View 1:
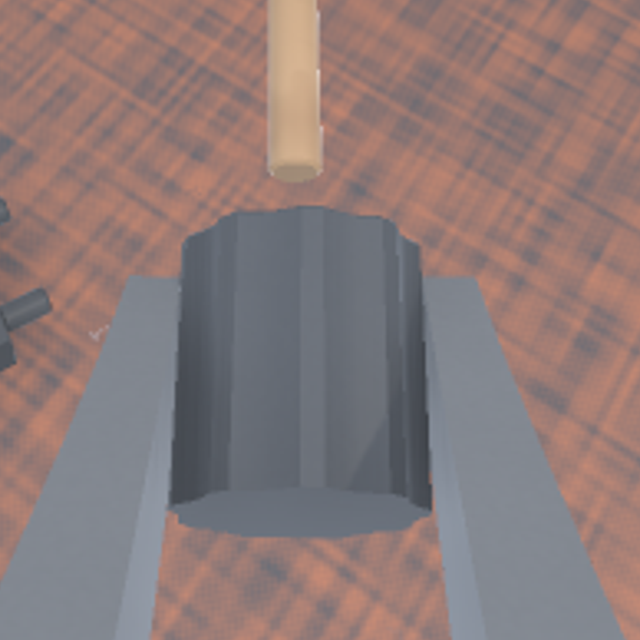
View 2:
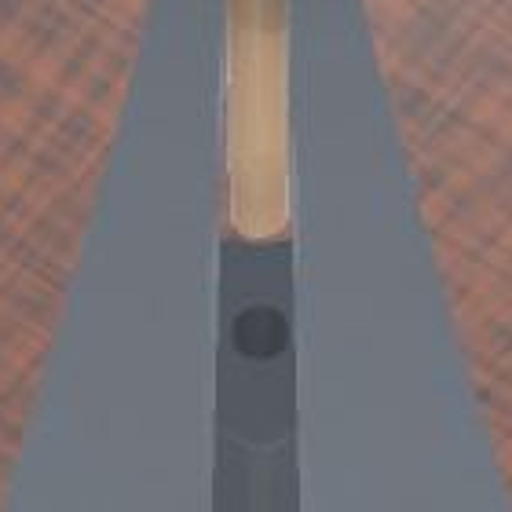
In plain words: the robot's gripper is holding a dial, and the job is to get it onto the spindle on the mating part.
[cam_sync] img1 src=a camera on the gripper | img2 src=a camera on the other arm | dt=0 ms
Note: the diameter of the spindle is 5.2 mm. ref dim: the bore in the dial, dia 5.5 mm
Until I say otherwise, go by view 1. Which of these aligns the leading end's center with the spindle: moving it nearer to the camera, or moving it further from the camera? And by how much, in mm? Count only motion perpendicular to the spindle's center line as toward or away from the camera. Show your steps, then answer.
View 1: leading end at [301, 249], spindle at [295, 173]
View 2: leading end at [260, 332], spindle at [259, 217]
Let g be the gap along the axis, d the offset away from view 1's camera, and s the offset to the right in view 1
s ≈ 0.4 mm
In view 1 it looks 6.8 mm out along the axis: 0.91 g + 0.41 d = 6.8
In view 2 it looks 9.3 mm out along the axis: 0.69 g - 0.72 d + 0.07 s = 9.3
Solving: g = 9.3 mm, d = -4.0 mm
=> 4.0 mm further

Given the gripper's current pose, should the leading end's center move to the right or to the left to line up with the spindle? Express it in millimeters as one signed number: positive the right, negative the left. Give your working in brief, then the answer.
Leading end at [301, 249], spindle at [295, 173]
Gap along the axis ≈ 9.3 mm
Pushed straight on, it lands at [299, 155]
Its miss has a component of 4.2 px to the right
Scale that way ≈ 10.32 px/mm
Offset = 4.2 / 10.32 = 0.4 mm
=> -0.4

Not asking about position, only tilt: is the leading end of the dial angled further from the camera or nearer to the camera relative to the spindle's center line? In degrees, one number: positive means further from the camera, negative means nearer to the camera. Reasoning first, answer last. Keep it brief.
If it were straight, the dial would be seen about 69° from end-on
It's seen about 70° from end-on
Its rear end leans 70 - 69 = 1° further from the camera, so its leading end points nearer to the camera
=> -1
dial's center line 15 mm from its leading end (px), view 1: [300, 420]
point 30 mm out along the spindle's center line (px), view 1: [301, 502]
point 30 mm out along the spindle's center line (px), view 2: [262, 452]
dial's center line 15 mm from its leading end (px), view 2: [258, 446]
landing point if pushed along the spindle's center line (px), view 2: [259, 254]

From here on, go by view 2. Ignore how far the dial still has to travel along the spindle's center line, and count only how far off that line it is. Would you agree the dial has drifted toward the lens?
Yes

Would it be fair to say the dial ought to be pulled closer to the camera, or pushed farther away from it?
pushed
